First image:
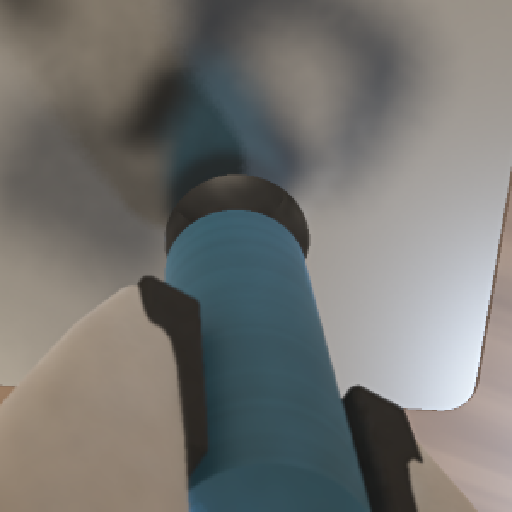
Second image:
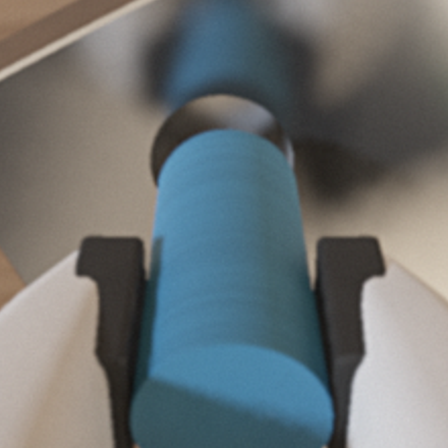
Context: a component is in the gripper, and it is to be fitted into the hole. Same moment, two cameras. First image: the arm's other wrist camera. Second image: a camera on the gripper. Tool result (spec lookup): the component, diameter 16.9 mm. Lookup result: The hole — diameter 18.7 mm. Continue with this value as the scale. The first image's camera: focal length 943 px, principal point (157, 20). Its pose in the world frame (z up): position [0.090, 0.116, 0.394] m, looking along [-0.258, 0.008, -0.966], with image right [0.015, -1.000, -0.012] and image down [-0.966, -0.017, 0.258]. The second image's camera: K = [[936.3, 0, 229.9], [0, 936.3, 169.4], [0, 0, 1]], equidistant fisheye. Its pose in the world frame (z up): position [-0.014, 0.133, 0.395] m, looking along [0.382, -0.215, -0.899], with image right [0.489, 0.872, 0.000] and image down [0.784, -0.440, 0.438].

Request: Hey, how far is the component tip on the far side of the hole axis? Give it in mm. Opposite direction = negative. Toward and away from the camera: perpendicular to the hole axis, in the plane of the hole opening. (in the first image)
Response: -0.5
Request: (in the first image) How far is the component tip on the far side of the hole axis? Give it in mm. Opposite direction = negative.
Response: -0.5
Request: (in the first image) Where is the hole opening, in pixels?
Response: (236, 241)
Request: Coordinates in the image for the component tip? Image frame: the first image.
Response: (235, 274)
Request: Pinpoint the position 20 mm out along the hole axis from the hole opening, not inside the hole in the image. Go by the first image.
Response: (249, 331)
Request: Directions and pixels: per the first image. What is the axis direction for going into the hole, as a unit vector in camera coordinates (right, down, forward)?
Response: [0.01, -0.26, 0.97]
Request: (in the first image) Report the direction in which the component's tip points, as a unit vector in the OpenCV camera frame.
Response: [0.02, -0.25, 0.97]
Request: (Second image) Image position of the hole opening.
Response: (220, 162)
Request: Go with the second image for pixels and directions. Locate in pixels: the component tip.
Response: (227, 193)
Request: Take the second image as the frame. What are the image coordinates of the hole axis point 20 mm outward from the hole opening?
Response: (219, 240)
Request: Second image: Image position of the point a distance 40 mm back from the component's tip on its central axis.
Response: (231, 409)
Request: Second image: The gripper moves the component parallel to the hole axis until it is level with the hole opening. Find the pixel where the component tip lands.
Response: (227, 162)
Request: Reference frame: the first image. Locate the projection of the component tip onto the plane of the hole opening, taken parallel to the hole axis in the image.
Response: (230, 239)
